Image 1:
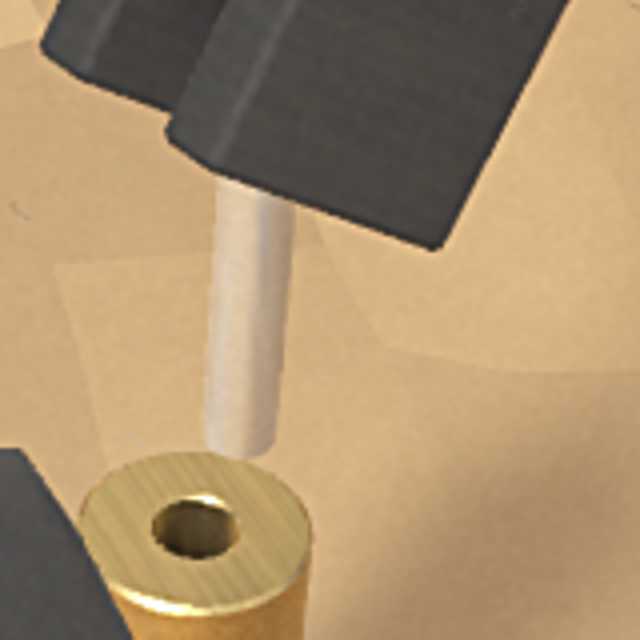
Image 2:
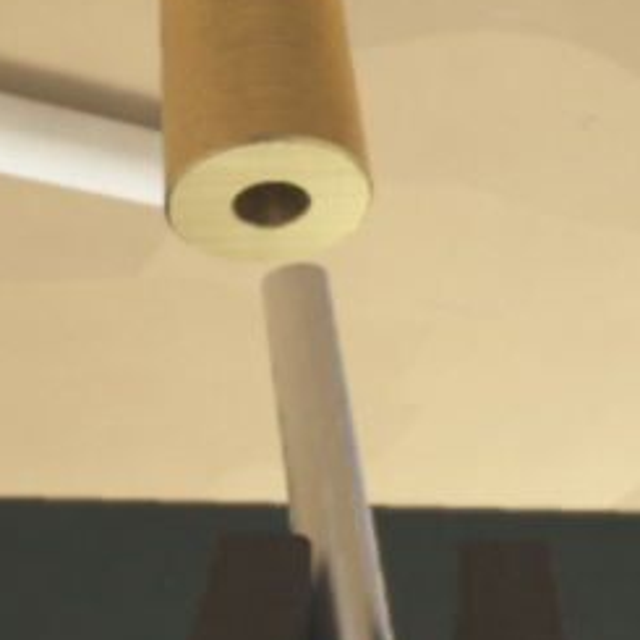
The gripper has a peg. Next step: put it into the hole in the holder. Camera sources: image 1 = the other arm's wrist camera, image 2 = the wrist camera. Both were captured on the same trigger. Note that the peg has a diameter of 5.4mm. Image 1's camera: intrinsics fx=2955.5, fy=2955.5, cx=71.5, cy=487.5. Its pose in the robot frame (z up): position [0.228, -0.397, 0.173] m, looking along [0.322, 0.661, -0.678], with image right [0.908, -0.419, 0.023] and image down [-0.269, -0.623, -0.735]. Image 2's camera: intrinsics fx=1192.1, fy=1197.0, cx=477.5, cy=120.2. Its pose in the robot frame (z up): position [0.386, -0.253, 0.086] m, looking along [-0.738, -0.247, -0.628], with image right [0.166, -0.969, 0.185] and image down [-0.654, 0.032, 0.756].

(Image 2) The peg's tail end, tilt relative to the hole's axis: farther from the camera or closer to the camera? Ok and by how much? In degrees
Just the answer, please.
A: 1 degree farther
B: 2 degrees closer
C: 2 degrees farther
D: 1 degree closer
C
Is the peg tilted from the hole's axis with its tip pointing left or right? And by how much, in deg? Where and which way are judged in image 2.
left, 2 degrees
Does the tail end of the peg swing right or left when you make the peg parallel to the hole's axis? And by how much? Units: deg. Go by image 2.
left, 2 degrees
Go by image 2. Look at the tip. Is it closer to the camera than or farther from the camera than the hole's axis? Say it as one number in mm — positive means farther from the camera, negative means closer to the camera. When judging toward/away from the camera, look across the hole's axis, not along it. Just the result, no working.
-2
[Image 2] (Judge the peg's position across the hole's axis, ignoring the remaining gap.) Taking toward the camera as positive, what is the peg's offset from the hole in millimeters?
2 mm
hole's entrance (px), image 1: [195, 527]
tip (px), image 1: [239, 432]
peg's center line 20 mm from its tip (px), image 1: [256, 215]
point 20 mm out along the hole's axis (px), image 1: [210, 314]
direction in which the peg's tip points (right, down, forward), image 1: [-0.02, 0.70, 0.71]
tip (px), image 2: [295, 281]
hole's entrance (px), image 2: [271, 205]
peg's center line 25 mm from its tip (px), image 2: [344, 611]
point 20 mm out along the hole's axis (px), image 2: [291, 426]
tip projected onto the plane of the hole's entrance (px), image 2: [285, 187]
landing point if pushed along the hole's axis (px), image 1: [231, 527]
